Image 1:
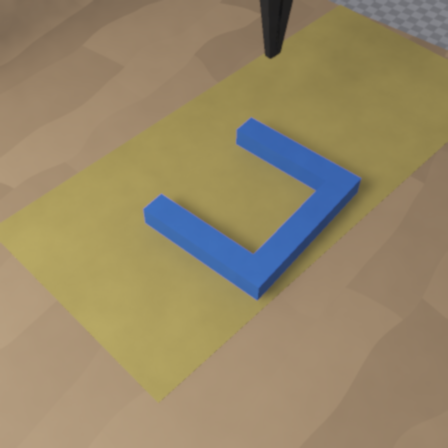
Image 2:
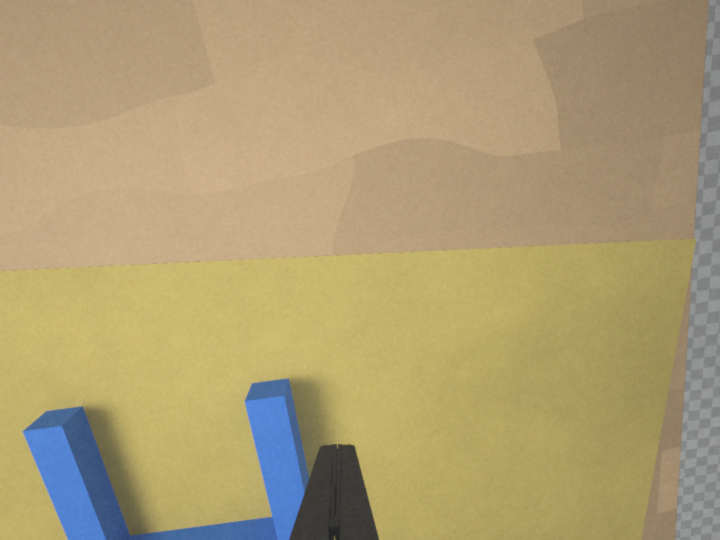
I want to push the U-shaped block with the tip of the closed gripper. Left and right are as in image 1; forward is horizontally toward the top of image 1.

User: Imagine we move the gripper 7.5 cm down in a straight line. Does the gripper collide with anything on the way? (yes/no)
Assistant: yes
